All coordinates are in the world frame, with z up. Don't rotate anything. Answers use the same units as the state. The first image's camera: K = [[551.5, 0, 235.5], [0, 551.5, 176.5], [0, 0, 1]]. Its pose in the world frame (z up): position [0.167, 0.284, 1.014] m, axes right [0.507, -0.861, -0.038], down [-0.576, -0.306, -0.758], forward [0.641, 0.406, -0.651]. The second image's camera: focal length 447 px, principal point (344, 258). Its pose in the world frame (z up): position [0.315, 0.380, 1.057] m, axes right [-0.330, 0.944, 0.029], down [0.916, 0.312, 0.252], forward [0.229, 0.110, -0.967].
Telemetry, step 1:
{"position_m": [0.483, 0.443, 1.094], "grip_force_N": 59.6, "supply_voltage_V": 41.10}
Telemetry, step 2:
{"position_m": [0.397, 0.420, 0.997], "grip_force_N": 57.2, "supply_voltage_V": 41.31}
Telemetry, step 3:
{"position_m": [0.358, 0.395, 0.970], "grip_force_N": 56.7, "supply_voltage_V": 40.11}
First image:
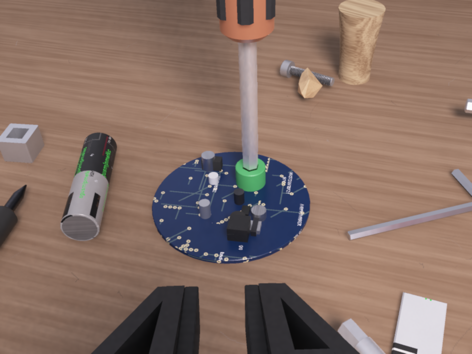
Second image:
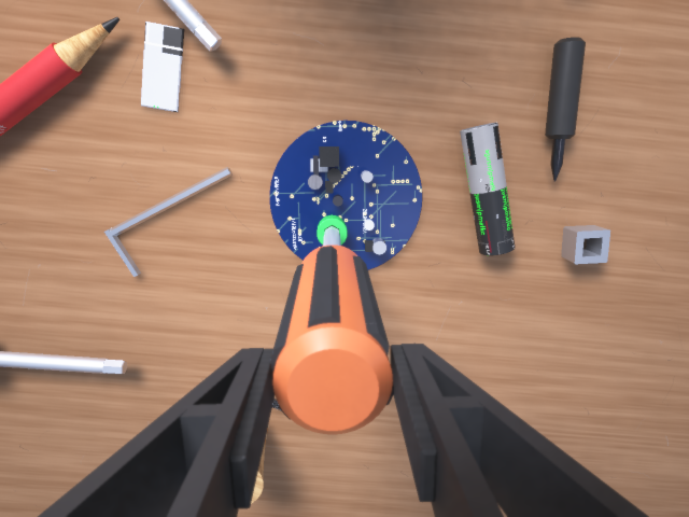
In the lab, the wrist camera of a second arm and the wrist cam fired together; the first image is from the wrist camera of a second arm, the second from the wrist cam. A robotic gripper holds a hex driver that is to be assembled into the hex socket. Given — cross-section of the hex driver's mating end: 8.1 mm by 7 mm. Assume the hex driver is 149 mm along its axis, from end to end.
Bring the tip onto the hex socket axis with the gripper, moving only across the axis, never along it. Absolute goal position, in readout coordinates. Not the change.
[0.358, 0.395, 0.970]
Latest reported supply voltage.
40.11 V
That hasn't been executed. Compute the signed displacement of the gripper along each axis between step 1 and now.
[-0.125, -0.048, -0.124]
